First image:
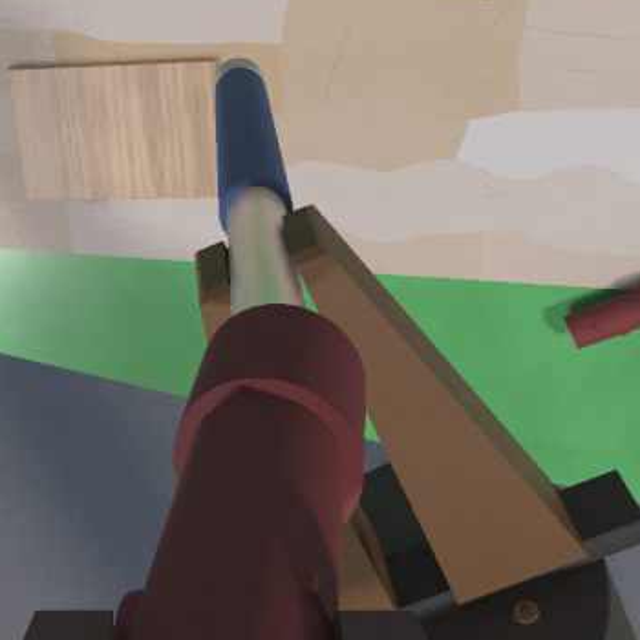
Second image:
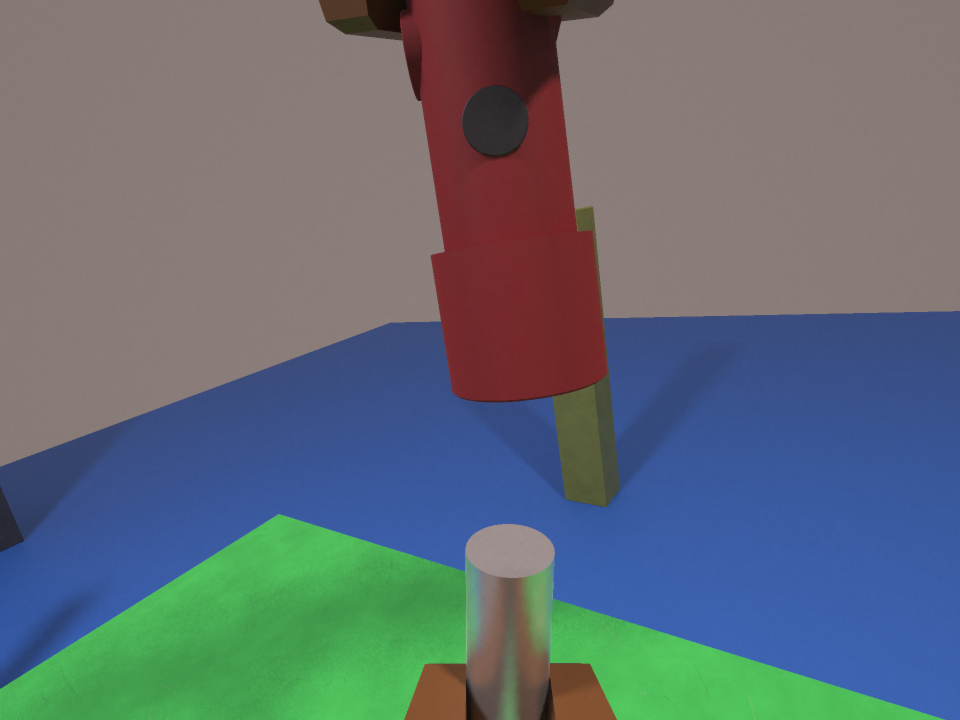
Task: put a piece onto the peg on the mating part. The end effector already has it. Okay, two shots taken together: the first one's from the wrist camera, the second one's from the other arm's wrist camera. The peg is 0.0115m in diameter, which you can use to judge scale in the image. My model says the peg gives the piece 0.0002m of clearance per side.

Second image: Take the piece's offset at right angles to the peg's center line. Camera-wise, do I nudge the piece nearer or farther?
nearer
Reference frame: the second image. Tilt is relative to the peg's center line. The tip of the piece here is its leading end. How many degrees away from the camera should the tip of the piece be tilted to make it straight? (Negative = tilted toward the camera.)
5°
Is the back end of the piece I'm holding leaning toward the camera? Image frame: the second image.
No.
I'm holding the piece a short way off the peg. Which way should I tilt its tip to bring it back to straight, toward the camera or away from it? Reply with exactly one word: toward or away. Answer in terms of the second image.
away
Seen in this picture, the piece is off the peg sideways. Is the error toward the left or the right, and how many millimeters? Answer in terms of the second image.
Toward the right, 2.0 mm
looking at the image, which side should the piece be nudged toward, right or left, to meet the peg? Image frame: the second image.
left
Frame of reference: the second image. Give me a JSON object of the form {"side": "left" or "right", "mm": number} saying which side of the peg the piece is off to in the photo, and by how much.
{"side": "right", "mm": 2.0}
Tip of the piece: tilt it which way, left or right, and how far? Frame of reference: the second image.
9° to the left
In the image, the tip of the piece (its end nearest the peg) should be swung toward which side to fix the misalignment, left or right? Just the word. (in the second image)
left
